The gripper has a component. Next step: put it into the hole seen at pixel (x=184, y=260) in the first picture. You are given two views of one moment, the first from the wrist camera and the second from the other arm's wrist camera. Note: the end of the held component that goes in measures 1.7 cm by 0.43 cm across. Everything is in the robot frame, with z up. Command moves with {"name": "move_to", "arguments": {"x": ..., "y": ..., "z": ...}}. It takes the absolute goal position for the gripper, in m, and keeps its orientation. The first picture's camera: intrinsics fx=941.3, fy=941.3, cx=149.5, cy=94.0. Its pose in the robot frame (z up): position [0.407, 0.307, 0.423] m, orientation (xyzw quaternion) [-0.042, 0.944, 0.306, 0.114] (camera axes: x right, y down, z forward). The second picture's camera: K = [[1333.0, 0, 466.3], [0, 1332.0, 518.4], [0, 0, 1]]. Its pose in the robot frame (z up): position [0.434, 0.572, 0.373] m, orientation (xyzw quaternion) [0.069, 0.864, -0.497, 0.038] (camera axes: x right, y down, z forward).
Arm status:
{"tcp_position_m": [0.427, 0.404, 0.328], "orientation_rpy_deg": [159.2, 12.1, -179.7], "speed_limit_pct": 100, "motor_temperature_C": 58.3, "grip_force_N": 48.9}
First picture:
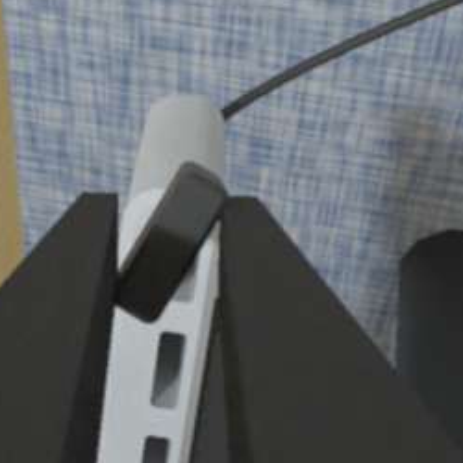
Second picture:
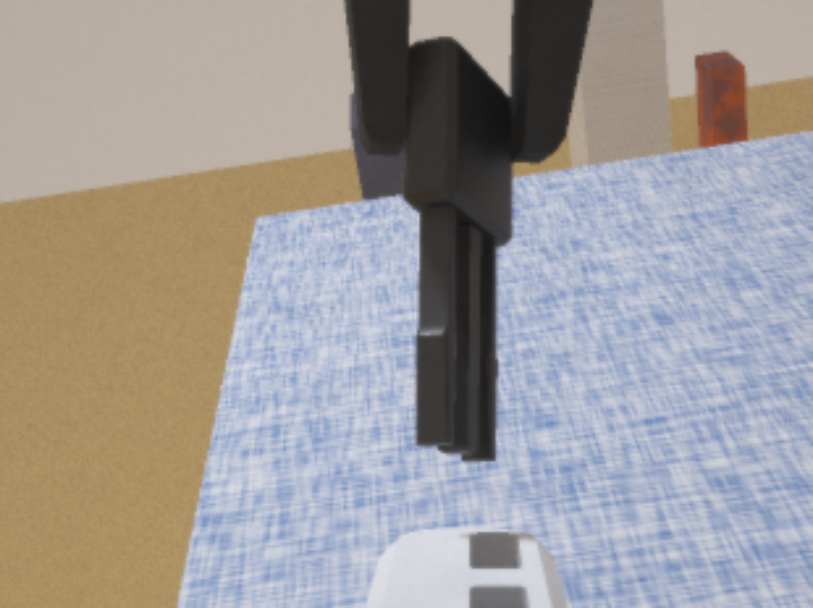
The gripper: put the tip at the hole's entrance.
{"name": "move_to", "arguments": {"x": 0.425, "y": 0.422, "z": 0.324}}
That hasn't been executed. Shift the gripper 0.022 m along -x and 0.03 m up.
{"name": "move_to", "arguments": {"x": 0.405, "y": 0.404, "z": 0.358}}
